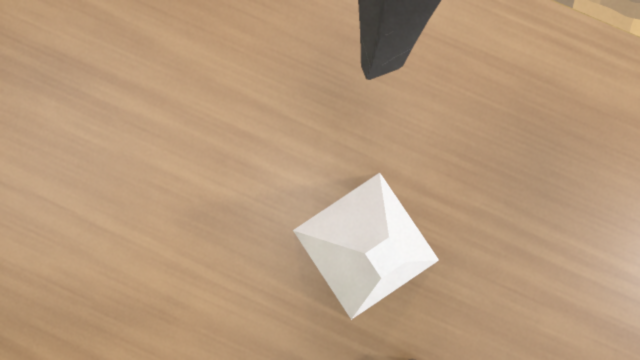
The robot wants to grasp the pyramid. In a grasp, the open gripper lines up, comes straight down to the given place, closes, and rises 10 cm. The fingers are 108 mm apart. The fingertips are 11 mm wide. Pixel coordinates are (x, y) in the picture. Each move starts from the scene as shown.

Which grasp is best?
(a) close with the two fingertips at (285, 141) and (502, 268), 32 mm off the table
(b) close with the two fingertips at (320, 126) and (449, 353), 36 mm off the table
(b)

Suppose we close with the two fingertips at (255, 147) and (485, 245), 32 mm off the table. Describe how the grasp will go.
It slips out as the fingers close.

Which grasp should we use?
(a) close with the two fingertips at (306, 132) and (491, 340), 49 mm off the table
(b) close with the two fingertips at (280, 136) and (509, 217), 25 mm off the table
(a)

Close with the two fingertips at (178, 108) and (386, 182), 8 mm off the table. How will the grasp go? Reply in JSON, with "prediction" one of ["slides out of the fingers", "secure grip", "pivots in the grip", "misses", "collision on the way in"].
{"prediction": "collision on the way in"}

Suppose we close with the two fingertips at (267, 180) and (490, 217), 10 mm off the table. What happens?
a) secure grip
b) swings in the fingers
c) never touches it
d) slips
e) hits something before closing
d

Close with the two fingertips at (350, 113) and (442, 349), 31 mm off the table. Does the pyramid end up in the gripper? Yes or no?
Yes

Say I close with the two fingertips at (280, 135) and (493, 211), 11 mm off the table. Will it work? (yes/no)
no
